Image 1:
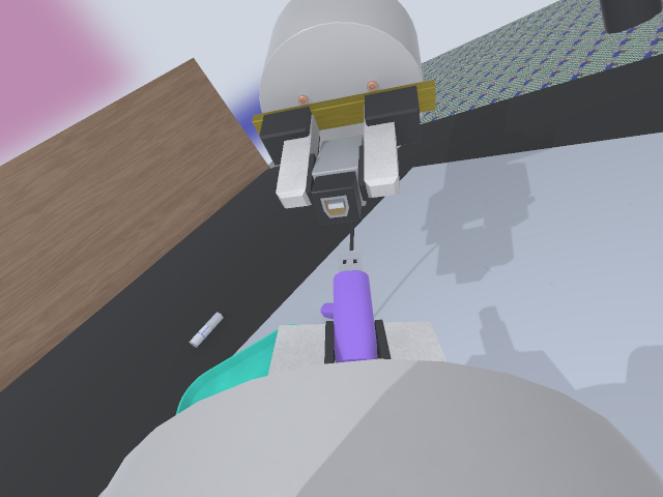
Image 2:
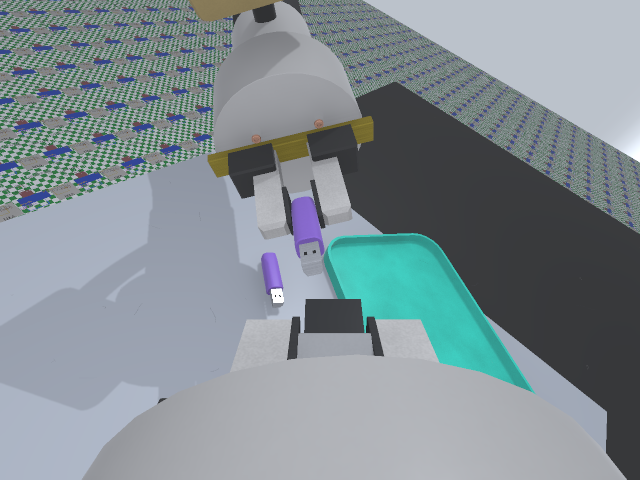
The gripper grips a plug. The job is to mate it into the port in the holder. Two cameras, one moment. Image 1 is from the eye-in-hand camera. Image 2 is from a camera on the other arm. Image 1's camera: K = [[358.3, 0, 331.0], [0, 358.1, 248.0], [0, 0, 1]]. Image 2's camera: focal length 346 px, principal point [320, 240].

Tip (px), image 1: [349, 257]
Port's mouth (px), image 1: [335, 207]
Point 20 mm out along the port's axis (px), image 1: [329, 237]
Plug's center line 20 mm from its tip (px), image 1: [352, 301]
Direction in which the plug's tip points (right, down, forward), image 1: [-0.01, -0.67, 0.75]
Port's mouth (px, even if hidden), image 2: [332, 313]
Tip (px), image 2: [313, 269]
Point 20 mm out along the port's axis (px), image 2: [331, 268]
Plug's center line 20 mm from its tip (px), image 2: [308, 237]
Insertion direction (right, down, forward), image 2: [0.00, 0.67, -0.74]
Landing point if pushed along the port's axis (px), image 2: [311, 324]
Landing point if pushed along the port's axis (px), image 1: [354, 217]

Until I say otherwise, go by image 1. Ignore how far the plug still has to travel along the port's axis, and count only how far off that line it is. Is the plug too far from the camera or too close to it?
Too far from the camera, by 3 mm.

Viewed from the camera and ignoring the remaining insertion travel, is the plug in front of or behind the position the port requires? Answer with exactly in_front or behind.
behind

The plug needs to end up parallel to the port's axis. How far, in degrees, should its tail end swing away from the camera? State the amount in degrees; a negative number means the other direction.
-1

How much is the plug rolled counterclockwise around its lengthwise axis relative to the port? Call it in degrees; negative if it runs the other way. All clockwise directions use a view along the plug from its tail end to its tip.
-9

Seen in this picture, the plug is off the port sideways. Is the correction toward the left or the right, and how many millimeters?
Toward the left, 8 mm

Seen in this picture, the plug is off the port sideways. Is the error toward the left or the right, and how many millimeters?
Toward the right, 8 mm
